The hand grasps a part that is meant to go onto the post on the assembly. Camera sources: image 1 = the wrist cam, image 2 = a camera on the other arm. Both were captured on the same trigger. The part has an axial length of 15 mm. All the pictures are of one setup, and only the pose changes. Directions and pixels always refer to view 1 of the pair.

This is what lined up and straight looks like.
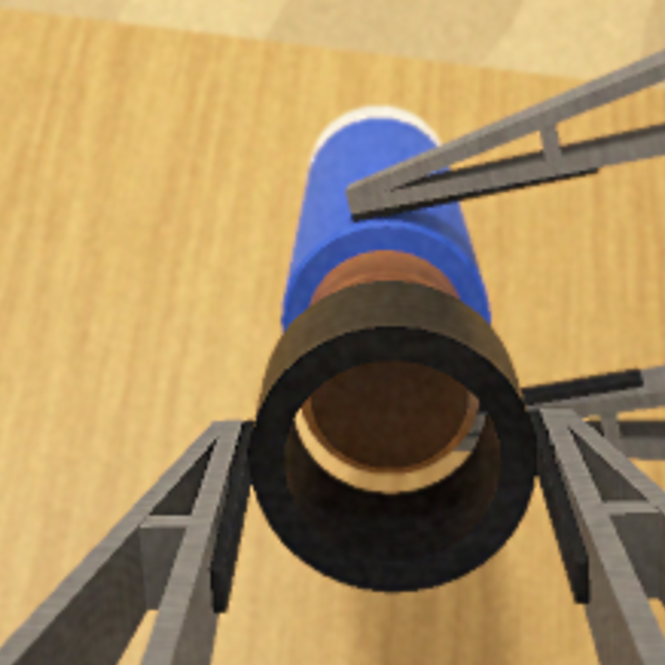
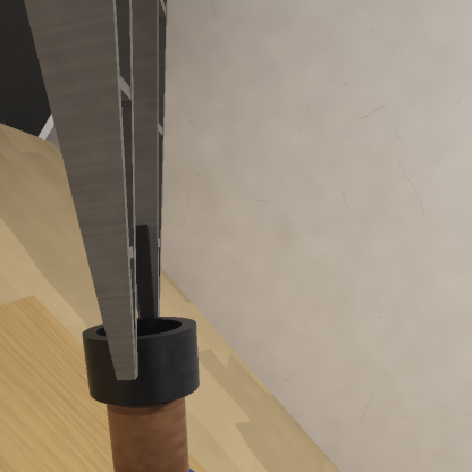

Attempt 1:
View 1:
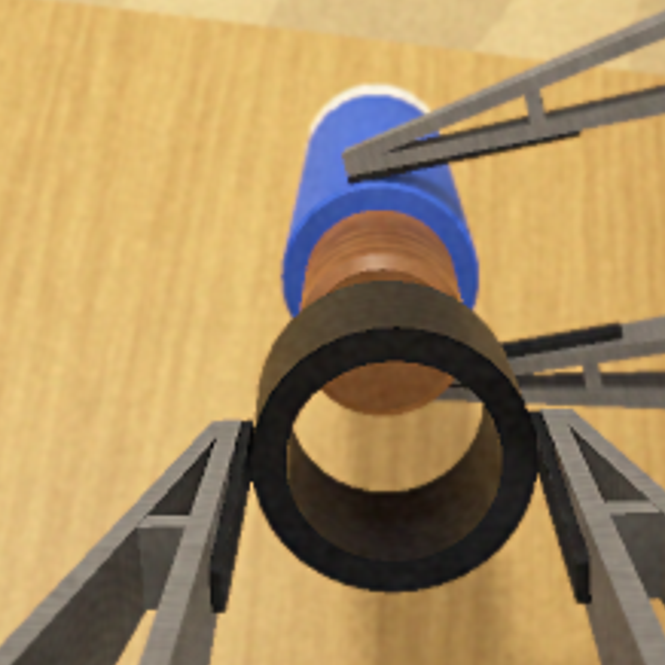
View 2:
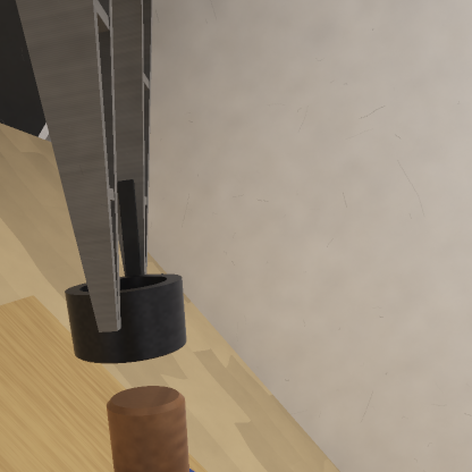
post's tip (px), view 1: (382, 340)
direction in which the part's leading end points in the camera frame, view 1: [0.03, -0.24, 0.97]

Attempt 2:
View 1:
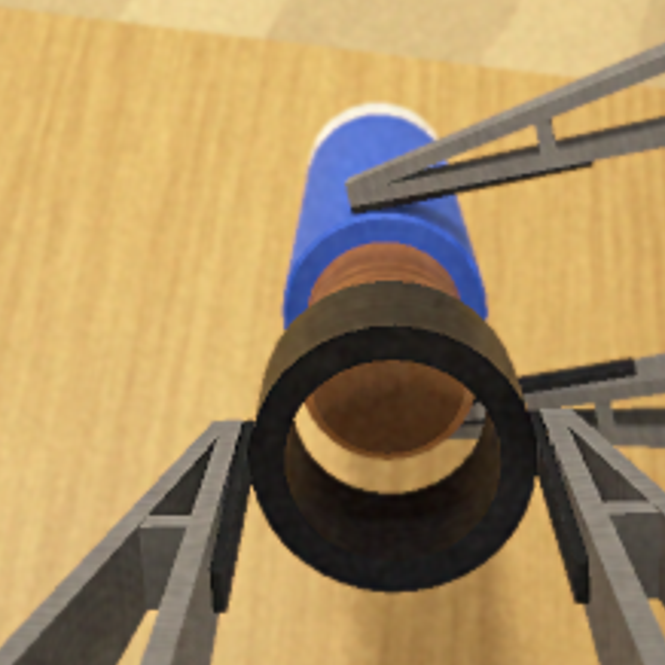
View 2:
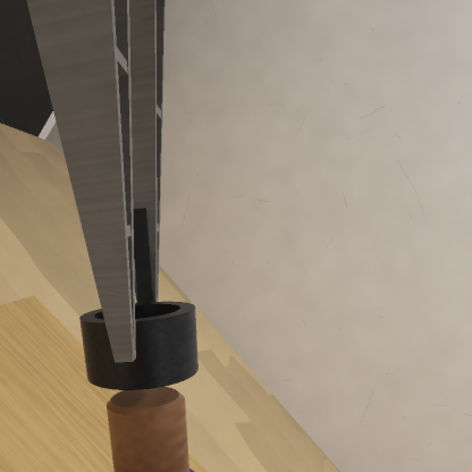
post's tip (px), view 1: (388, 381)
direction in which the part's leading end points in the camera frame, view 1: [0.06, -0.23, 0.97]

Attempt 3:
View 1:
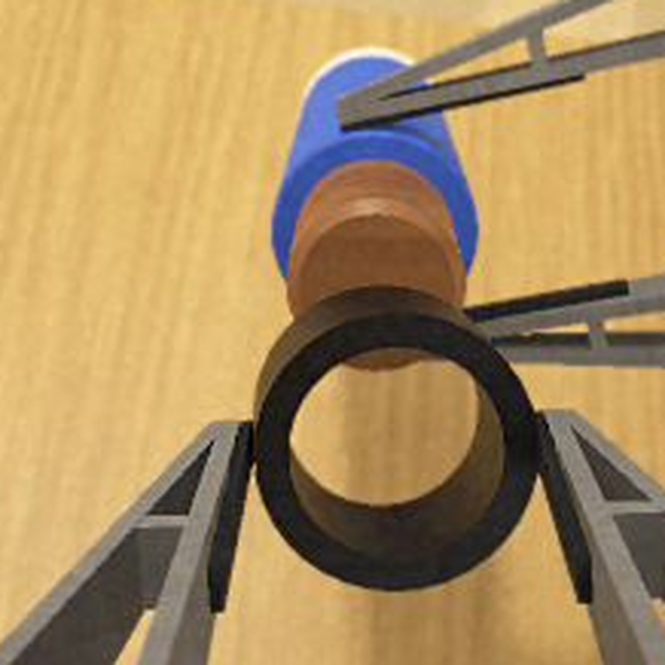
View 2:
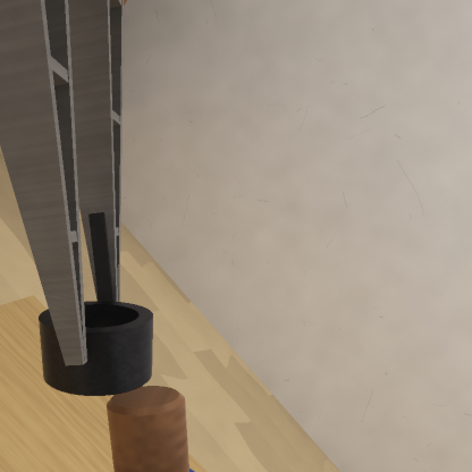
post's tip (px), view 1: (375, 290)
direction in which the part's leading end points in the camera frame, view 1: [-0.01, -0.11, 0.99]

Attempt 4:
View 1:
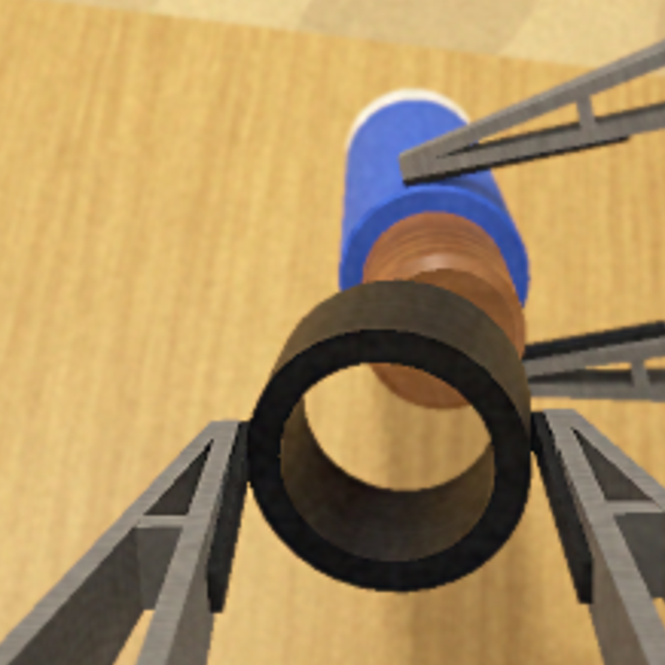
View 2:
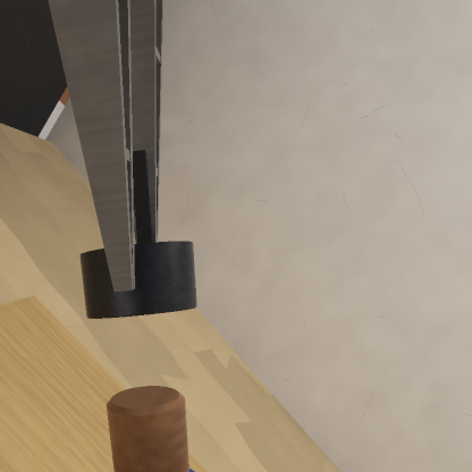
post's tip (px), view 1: (444, 337)
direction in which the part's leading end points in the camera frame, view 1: [0.18, -0.25, 0.95]

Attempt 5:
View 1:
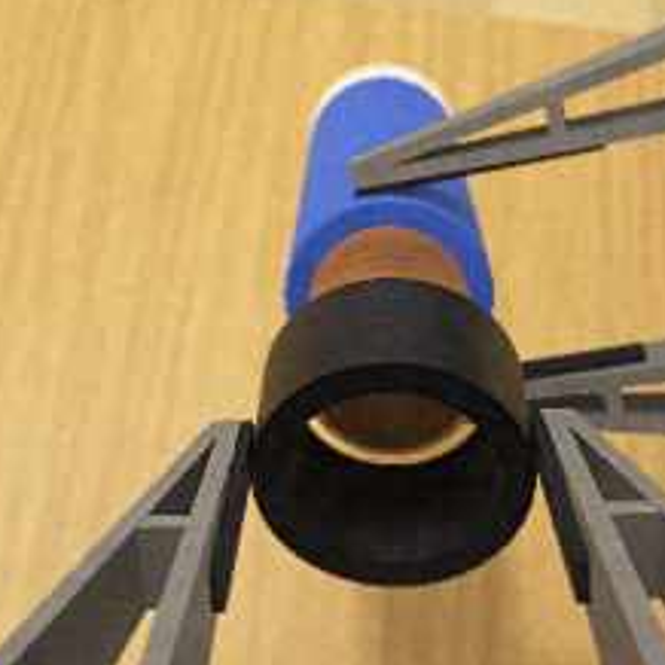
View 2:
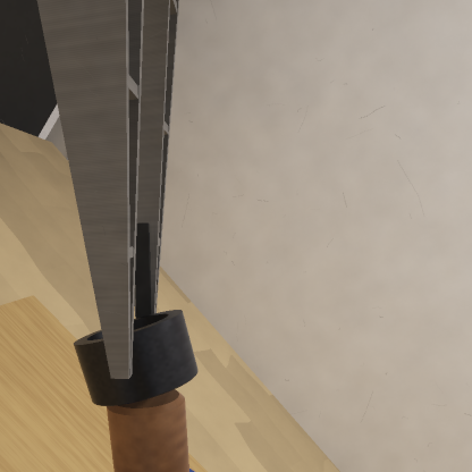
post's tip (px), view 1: (391, 377)
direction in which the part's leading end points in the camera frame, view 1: [0.08, -0.47, 0.88]
